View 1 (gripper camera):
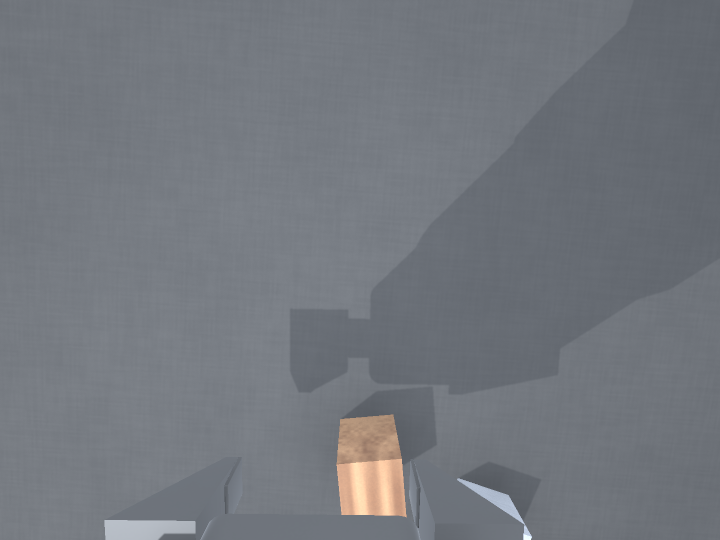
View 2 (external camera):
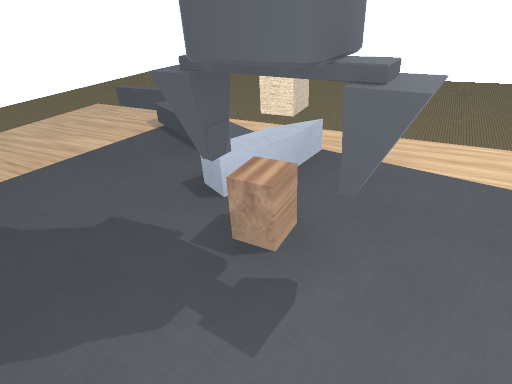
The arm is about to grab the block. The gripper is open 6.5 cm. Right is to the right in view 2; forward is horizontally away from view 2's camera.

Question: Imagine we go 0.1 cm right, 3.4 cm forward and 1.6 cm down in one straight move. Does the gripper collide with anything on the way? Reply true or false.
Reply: false
